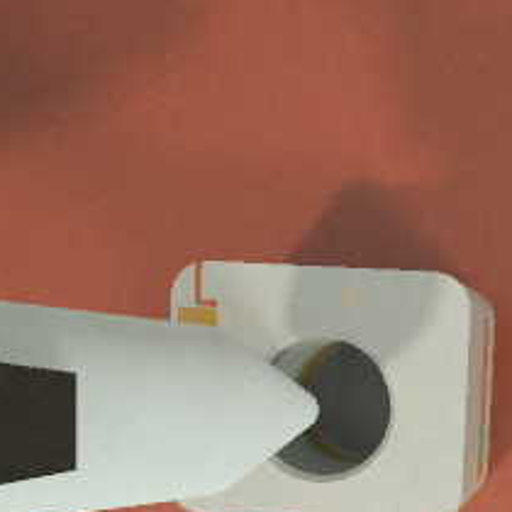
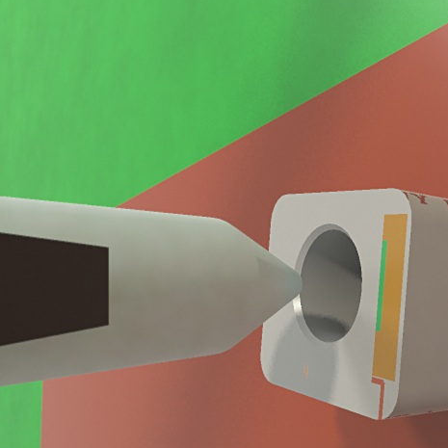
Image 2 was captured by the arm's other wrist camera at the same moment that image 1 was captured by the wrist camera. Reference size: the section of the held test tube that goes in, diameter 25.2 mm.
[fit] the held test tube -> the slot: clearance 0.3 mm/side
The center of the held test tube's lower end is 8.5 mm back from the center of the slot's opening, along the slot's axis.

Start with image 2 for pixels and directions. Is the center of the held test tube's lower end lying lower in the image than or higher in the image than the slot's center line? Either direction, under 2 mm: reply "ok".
ok
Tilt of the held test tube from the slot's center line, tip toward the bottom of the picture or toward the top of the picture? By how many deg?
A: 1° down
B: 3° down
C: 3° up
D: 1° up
C
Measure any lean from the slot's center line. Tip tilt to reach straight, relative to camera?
20° toward the camera.
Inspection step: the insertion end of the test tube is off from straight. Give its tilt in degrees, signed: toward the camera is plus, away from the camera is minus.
-20°
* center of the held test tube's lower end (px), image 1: (303, 409)
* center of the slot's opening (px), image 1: (320, 406)
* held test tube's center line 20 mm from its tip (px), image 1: (213, 410)
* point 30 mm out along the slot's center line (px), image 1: (250, 418)
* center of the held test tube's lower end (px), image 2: (290, 284)
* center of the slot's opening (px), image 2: (324, 285)
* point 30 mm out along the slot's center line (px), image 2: (188, 279)
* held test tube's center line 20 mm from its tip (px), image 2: (218, 285)
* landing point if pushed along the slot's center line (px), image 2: (324, 285)
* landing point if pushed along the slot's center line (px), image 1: (320, 406)
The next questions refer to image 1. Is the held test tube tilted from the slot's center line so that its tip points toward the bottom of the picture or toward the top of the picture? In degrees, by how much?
6° down
